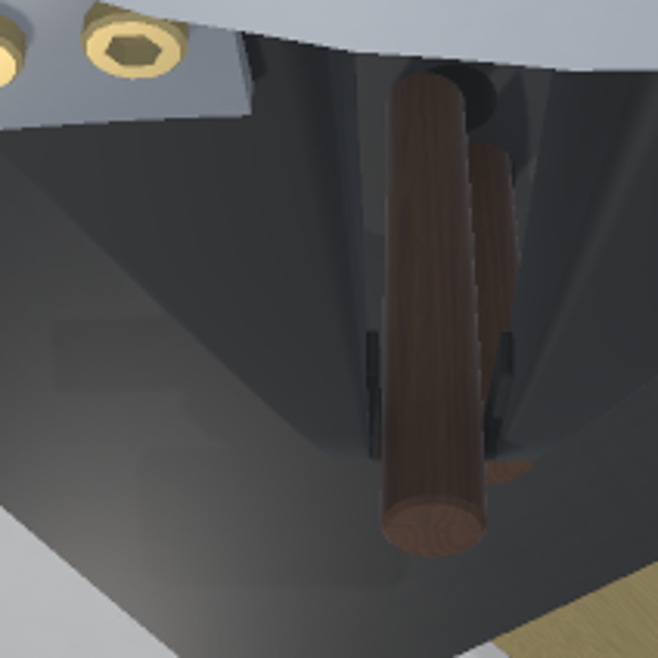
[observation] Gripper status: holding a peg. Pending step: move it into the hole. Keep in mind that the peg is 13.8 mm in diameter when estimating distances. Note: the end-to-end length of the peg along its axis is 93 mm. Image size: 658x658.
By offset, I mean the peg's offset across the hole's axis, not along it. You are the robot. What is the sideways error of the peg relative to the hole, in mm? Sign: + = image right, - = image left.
-4.9 mm
